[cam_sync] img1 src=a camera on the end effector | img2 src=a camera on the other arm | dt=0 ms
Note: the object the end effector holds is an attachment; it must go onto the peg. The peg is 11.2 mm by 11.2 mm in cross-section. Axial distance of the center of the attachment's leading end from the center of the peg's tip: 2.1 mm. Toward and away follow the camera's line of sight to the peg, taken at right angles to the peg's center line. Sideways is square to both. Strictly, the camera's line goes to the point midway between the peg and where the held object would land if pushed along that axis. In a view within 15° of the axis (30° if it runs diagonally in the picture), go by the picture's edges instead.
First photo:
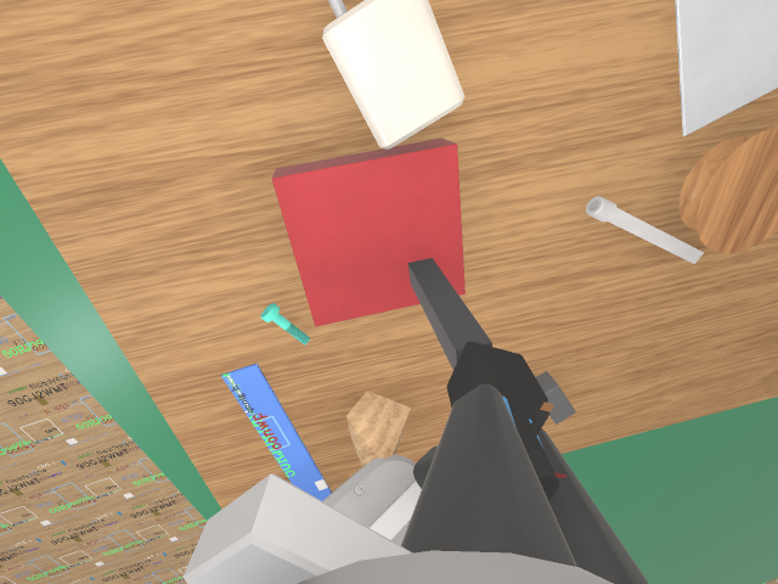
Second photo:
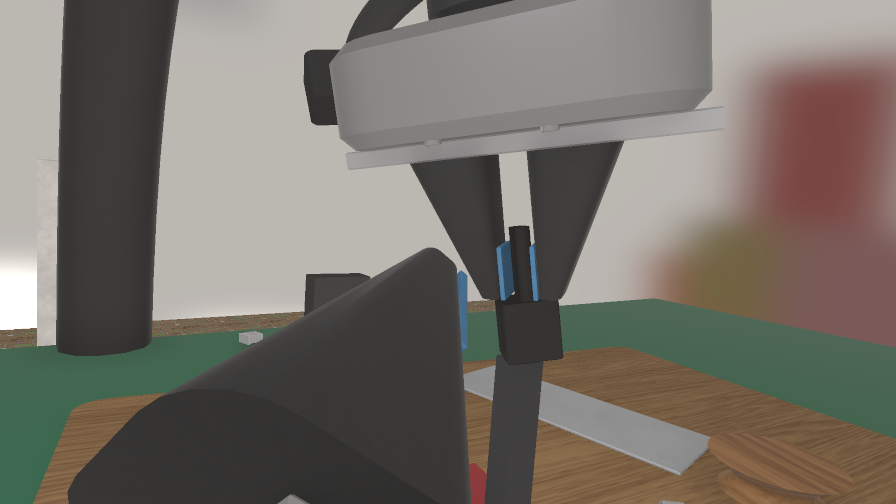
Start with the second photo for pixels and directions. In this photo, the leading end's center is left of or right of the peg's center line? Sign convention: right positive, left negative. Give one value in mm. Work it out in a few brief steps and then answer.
Leading end at (530, 354), peg at (519, 358)
Gap along the axis ≈ 2.1 mm
Pushed straight on, it lands at (529, 360)
Its miss has a component of 10.1 px right
Scale that way ≈ 3.03 px/mm
Offset = 10.1 / 3.03 = 3.3 mm
So: 3.3
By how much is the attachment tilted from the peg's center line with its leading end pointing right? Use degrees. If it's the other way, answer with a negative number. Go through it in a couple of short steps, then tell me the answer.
Leading end at (530, 354)
30 mm back along its center line: (522, 265)
If it were straight, that would be at (537, 265)
The difference has a component of 15.8 px left
At about 3.09 px/mm, that's 15.8 / 3.09 = 5.1 mm
Its back end leans asin(5.1 / 30) = 10° that way, so its leading end points right
So: 10
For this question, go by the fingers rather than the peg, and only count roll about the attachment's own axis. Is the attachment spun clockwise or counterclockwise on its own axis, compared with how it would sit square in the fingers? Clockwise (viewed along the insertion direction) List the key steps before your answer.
Across its leading end, its midline runs from (503, 357) to (556, 351)
Square in the fingers, that would run from (504, 353) to (557, 355)
So it's rolled about 27° counterclockwise
So: Counterclockwise
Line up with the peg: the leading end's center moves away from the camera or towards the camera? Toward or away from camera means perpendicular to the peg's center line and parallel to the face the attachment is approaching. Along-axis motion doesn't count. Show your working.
The second photo: leading end at (530, 354), peg at (519, 358)
The first photo: leading end at (483, 371), peg at (474, 361)
Let g be the gap along the axis, d the offset away from the second photo's camera, and s the offset to the right in the second photo
s ≈ 3.3 mm
In the second photo it looks 1.7 mm out along the axis: 0.96 g + 0.28 d = 1.7
In the first photo it looks 0.7 mm across the axis (right is positive): 0.87 d + 0.5 s = 0.7
Solving: g = 2.1 mm, d = -1.1 mm
So: Away
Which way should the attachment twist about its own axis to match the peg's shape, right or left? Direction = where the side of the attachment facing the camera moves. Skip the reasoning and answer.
Right
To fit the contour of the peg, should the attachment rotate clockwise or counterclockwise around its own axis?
Counterclockwise
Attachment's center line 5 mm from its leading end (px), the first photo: (487, 382)
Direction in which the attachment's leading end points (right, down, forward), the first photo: [-0.01, -0.41, 0.91]
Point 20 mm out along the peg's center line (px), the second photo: (524, 299)
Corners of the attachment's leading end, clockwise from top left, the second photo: (499, 350), (550, 344), (564, 359), (507, 365)
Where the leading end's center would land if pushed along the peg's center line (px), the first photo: (481, 367)
